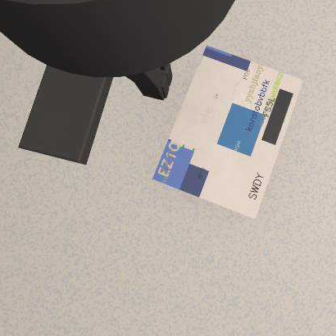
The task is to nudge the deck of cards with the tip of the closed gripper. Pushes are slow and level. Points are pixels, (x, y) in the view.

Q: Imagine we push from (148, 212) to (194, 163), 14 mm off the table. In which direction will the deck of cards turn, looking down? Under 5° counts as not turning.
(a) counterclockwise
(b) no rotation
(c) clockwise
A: b
